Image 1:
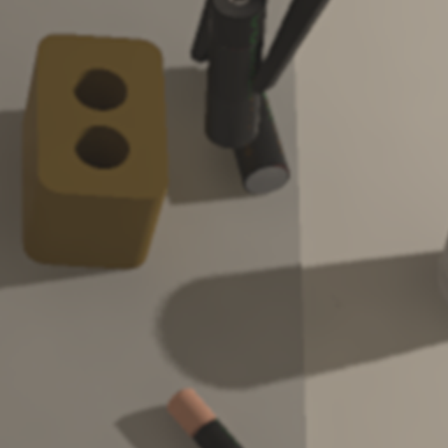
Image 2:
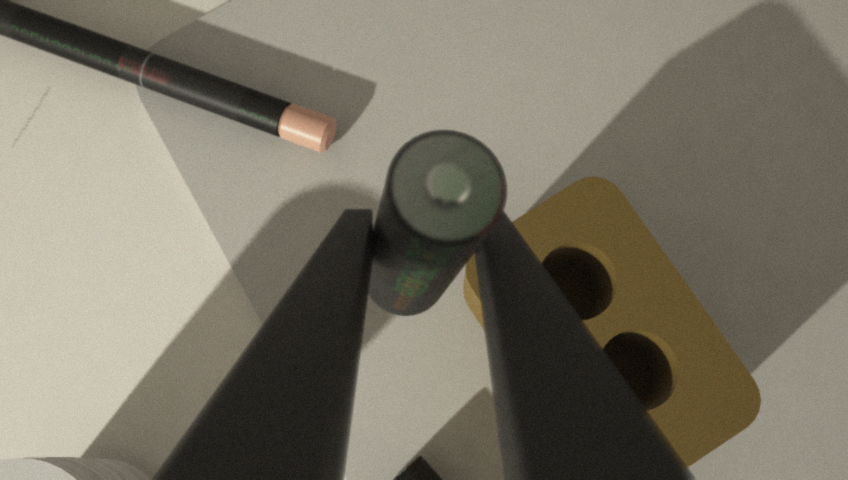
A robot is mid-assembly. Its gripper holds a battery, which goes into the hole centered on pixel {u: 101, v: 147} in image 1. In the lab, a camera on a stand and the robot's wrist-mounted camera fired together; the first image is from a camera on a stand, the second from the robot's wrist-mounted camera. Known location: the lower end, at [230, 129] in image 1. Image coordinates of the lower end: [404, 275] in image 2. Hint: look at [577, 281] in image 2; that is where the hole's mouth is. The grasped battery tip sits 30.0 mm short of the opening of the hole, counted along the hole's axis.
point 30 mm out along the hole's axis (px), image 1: [118, 78]
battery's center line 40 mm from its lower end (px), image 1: [237, 26]
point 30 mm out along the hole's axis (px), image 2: [602, 256]
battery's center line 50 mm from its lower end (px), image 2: [447, 186]
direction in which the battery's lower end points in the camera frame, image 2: [-0.12, 0.24, 0.96]
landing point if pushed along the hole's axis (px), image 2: [412, 296]
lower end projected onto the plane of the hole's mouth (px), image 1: [208, 197]
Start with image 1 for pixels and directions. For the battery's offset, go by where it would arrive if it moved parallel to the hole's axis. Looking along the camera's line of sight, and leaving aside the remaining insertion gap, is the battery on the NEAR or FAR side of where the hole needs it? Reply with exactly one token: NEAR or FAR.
NEAR
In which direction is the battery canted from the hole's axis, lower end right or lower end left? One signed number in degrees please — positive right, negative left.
9
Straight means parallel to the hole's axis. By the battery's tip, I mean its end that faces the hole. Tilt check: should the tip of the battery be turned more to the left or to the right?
left
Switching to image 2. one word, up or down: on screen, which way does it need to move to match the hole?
up
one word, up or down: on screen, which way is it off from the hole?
down
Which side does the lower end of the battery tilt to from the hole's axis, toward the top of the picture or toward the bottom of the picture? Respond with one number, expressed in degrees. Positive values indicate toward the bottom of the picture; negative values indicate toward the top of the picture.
4
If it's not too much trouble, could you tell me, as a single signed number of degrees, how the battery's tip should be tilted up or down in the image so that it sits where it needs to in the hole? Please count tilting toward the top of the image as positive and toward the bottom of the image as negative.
+4°
